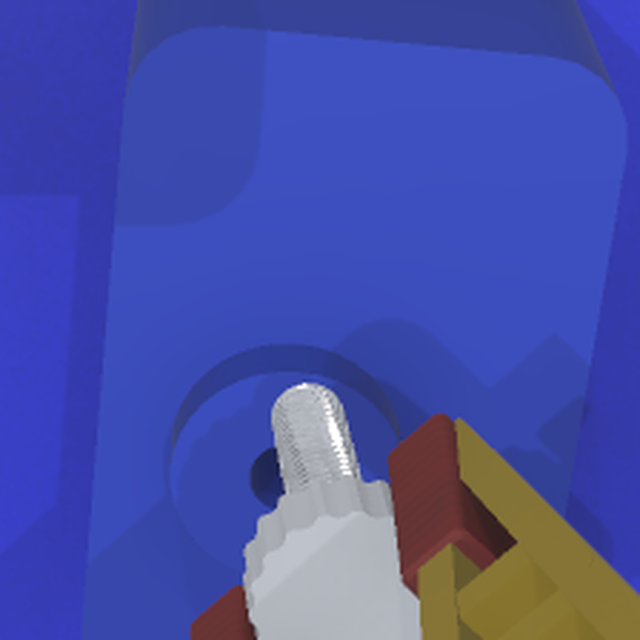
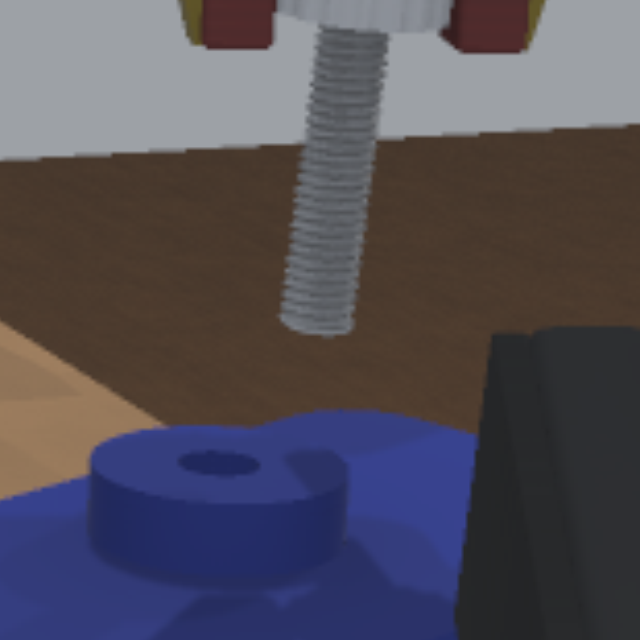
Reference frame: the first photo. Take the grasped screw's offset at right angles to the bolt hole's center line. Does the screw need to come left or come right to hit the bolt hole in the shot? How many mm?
Left, 1.9 mm
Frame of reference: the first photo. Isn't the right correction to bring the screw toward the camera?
No
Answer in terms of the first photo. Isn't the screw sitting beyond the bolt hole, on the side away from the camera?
No
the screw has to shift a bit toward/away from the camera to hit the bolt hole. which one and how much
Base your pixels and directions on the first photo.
away, 10.6 mm
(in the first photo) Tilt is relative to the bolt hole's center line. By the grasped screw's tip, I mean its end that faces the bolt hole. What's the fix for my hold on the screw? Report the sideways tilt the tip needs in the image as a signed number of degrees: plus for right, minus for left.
4°
